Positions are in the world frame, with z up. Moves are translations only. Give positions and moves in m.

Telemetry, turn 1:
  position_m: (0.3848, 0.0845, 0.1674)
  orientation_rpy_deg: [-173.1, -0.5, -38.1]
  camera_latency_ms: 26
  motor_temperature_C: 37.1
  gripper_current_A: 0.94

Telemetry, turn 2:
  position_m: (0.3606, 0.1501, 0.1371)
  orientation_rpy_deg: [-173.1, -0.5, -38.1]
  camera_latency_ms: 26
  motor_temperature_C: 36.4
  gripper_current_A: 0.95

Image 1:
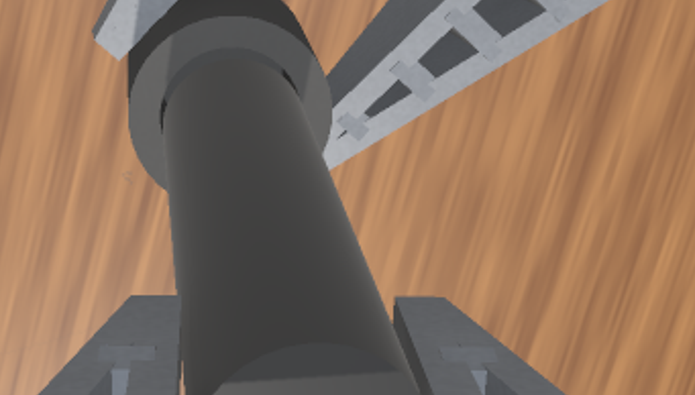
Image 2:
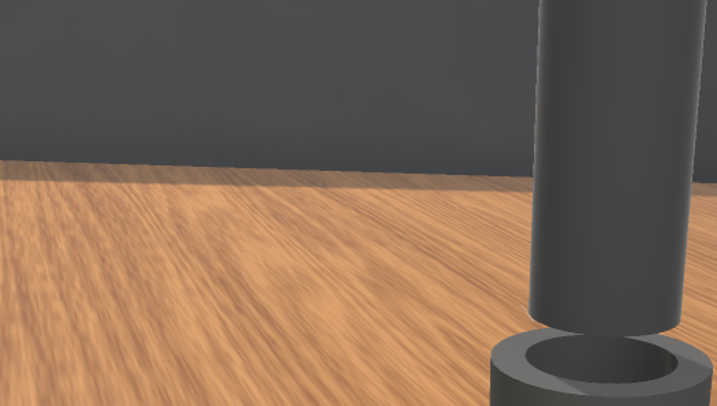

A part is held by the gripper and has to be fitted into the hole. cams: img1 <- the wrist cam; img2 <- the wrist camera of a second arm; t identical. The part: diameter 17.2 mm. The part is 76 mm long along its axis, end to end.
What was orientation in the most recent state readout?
[-173.1, -0.5, -38.1]

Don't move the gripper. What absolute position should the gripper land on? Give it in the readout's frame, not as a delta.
(0.3606, 0.1501, 0.1371)
